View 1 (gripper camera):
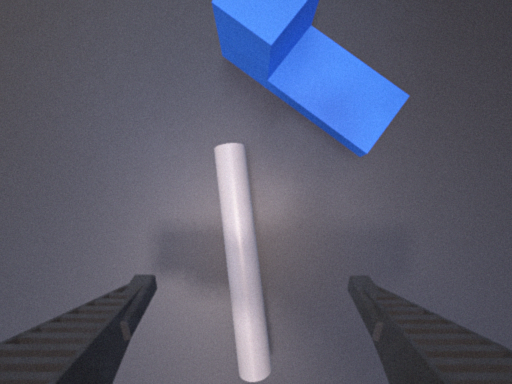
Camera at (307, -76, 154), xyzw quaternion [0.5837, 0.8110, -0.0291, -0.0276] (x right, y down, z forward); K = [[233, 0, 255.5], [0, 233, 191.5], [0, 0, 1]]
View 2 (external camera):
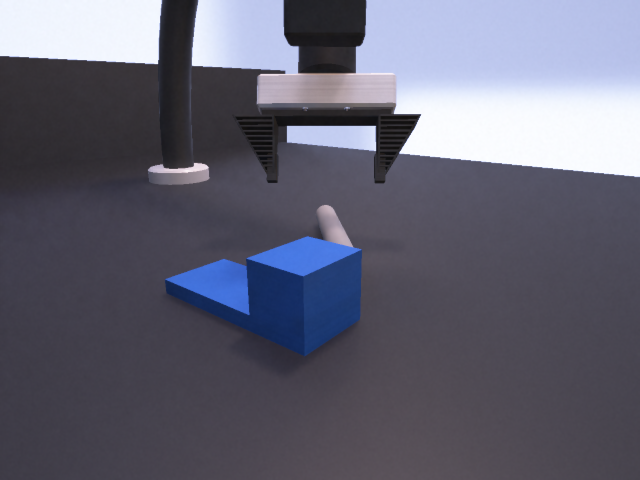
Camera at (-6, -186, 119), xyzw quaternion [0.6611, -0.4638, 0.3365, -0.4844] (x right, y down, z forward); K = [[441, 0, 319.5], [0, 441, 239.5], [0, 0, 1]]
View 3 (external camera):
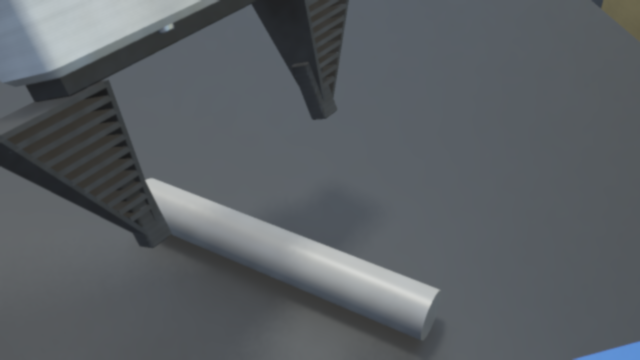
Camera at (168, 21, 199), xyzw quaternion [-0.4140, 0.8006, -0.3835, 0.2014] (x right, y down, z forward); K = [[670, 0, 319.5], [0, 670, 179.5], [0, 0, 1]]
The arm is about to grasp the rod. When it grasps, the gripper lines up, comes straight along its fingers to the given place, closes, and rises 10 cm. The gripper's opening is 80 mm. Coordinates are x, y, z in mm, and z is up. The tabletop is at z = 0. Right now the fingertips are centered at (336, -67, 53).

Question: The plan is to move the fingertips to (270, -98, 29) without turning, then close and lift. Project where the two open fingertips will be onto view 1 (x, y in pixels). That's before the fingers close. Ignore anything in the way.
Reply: (162, 132) and (308, 134)

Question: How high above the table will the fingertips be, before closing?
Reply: 29 mm

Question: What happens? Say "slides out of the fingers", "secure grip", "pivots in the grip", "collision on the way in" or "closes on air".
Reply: closes on air
